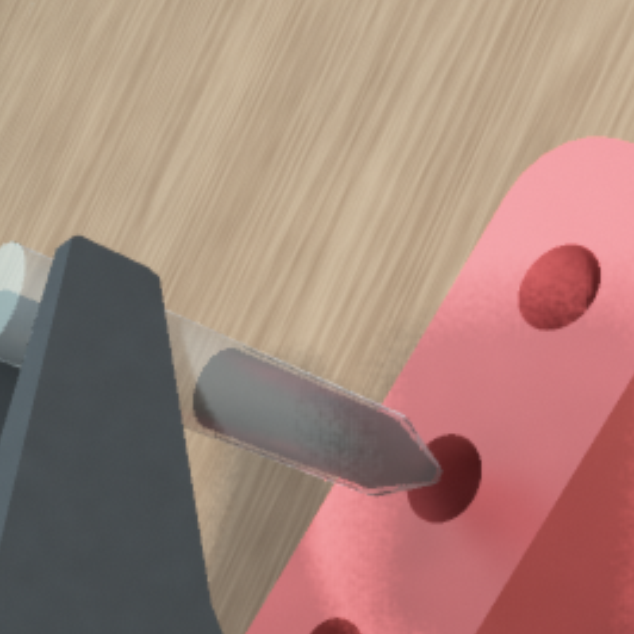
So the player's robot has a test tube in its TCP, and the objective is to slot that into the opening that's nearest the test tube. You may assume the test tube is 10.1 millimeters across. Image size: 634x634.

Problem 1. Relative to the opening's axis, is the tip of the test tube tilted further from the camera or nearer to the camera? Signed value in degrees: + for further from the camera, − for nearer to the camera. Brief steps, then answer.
Tip at (433, 474)
50 mm back along its center line: (83, 332)
If it were straight, that would be at (97, 312)
The difference has a component of 4.3 px further from the camera
At about 5.39 px/mm, that's 4.3 / 5.39 = 0.8 mm
Its rear end leans asin(0.8 / 50) = 1° that way, so its tip points nearer to the camera
Answer: -1

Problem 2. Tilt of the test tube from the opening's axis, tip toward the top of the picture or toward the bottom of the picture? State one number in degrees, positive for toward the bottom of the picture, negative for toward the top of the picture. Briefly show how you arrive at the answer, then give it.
Tip at (433, 474)
50 mm back along its center line: (83, 332)
If it were straight, that would be at (97, 312)
The difference has a component of 24.5 px toward the bottom of the picture
At about 10.97 px/mm, that's 24.5 / 10.97 = 2.2 mm
Its rear end leans asin(2.2 / 50) = 3° that way, so its tip points toward the top of the picture
Answer: -3

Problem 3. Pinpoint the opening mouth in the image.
(443, 478)

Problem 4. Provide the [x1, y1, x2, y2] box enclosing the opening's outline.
[406, 434, 481, 522]

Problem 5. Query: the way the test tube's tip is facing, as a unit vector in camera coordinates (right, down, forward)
[0.73, 0.32, 0.60]

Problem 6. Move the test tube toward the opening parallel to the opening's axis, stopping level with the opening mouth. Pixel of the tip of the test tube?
(443, 479)

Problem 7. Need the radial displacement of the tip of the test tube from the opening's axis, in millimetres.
0.2 mm
